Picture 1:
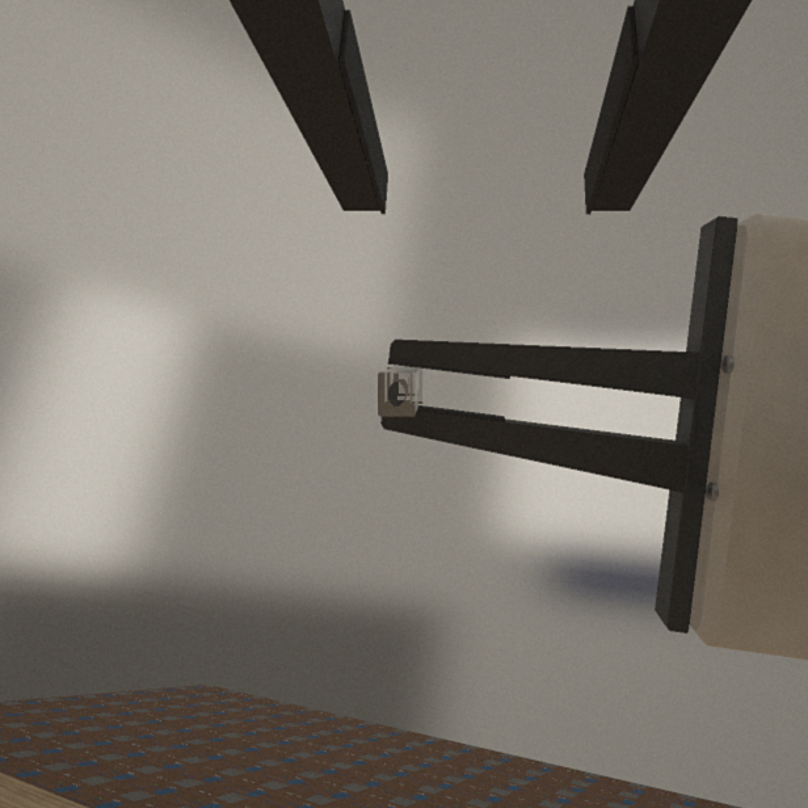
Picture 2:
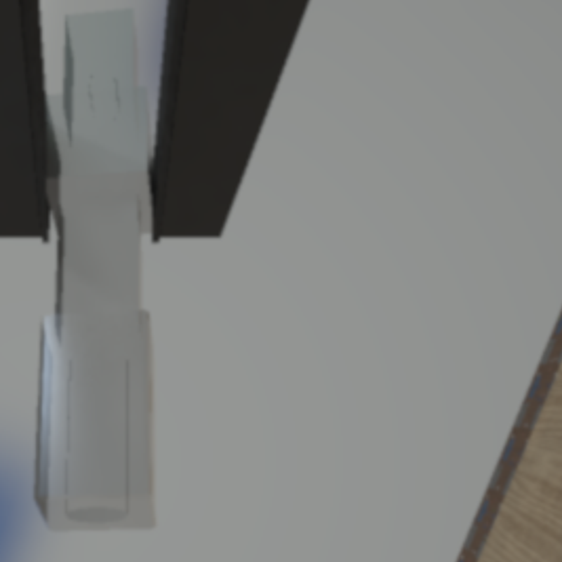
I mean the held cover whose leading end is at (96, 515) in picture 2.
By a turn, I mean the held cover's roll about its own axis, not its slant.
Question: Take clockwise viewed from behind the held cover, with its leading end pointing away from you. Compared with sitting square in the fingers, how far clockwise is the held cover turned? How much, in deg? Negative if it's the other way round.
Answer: 7

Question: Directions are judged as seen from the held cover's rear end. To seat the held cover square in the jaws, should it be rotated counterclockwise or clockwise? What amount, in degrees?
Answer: Counterclockwise, 7°

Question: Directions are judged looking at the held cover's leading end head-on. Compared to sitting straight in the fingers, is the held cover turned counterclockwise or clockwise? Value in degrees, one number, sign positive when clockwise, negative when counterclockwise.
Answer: -7

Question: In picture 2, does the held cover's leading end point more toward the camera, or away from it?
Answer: Toward
